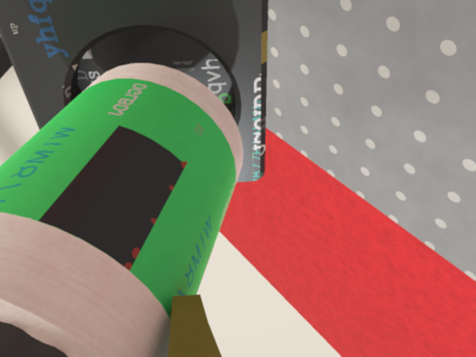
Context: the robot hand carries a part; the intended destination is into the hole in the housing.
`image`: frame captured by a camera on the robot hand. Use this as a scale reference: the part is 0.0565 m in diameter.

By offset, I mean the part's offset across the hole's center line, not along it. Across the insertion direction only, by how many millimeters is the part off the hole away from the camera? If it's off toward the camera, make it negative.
-1.2 mm
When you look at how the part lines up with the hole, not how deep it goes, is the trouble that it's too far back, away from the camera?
No
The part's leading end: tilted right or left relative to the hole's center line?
Right
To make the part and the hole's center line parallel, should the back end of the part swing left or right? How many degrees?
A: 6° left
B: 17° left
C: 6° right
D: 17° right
D
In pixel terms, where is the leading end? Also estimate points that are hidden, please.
(162, 140)
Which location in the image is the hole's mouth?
(154, 109)
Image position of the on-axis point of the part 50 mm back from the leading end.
(89, 250)
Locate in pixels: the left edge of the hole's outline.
(69, 96)
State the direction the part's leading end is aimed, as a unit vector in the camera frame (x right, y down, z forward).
[0.24, -0.59, 0.77]
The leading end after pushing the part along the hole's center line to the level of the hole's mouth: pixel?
(166, 109)
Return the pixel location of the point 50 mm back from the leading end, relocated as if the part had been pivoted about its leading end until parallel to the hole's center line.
(147, 262)
